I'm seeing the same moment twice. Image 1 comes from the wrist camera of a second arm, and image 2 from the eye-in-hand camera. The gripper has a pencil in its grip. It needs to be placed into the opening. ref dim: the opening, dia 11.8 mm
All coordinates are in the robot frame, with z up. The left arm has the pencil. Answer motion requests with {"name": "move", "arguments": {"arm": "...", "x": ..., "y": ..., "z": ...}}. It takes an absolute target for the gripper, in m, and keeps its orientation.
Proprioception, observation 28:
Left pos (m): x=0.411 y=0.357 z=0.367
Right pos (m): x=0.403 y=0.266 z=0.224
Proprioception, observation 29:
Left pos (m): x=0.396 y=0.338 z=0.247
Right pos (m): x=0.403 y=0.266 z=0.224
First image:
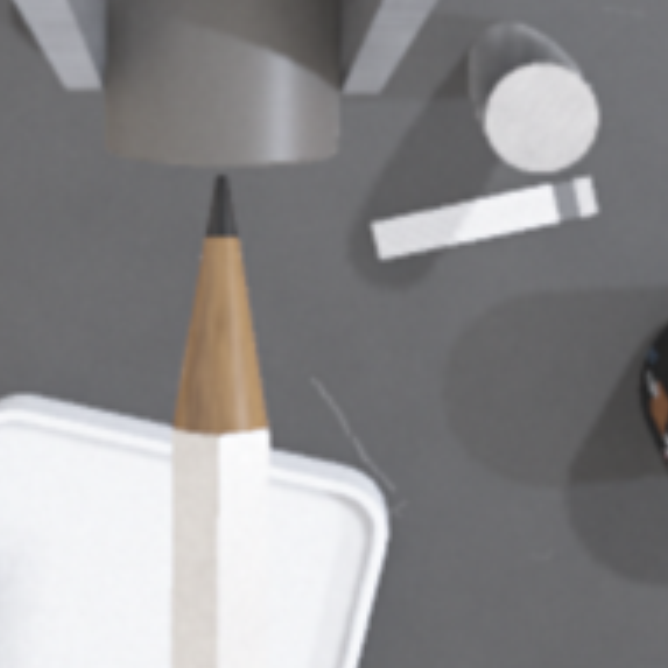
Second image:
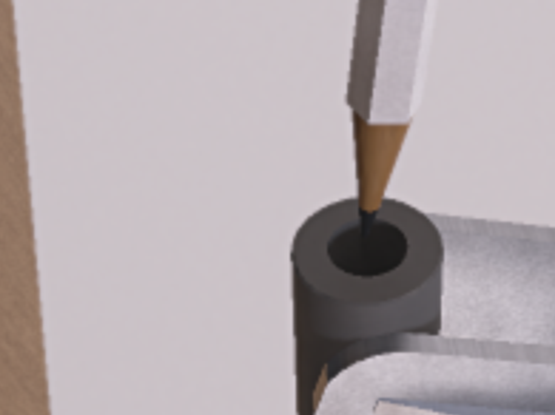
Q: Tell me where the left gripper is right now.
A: x=0.396 y=0.338 z=0.247
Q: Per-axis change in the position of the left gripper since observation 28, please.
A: x=-0.015 y=-0.019 z=-0.120
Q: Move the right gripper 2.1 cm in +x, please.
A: {"name": "move", "arguments": {"arm": "right", "x": 0.424, "y": 0.266, "z": 0.224}}
